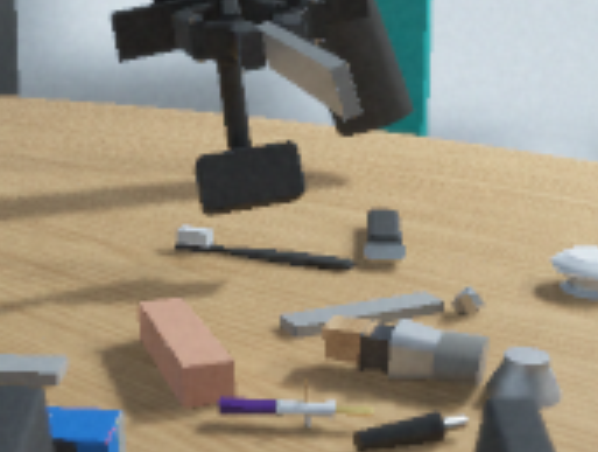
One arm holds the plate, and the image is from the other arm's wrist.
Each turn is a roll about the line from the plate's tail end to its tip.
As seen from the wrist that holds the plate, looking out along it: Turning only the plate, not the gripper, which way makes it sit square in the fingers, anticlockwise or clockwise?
Anticlockwise
